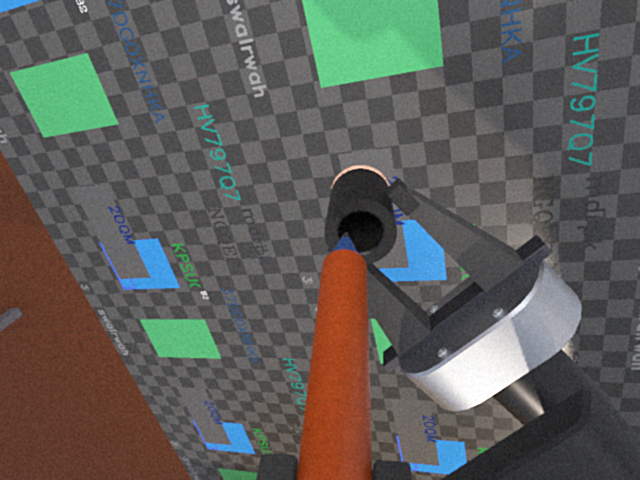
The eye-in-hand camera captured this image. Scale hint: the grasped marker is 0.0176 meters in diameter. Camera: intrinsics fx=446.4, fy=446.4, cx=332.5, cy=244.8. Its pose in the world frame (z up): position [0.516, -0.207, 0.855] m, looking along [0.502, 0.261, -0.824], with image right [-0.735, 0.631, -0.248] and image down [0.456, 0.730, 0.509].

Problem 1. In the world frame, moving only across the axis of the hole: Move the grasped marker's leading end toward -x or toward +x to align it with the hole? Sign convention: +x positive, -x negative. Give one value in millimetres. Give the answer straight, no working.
-4.1

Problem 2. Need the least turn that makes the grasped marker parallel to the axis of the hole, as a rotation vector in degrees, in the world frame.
[5, -3, 1]

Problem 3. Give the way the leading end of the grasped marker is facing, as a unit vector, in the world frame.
[0.14, -0.14, -0.98]

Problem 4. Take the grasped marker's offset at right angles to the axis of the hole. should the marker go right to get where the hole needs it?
yes

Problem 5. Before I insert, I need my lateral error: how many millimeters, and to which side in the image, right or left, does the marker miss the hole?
6.5 mm, left

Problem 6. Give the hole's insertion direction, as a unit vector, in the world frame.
[0.20, -0.06, -0.98]

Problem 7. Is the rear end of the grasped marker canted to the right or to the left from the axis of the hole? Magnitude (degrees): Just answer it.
0 degrees

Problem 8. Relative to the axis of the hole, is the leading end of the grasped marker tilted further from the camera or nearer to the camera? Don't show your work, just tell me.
Nearer

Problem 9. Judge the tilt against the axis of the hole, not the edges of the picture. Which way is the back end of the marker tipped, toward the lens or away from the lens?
Away from the lens

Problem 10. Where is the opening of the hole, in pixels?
(360, 233)

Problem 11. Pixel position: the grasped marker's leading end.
(345, 234)

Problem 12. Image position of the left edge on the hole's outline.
(337, 232)

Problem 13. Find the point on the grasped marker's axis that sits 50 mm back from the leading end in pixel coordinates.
(342, 309)

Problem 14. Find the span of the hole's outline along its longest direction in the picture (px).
46 px

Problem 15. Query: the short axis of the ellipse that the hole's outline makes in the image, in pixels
41 px

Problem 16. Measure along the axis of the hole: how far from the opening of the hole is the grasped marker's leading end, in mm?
3.8 mm

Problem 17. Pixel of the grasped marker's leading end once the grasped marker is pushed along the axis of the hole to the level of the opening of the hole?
(346, 230)

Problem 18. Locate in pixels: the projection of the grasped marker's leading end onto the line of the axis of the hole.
(360, 236)

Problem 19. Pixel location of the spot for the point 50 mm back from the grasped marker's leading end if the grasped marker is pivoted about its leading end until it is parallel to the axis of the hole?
(341, 296)
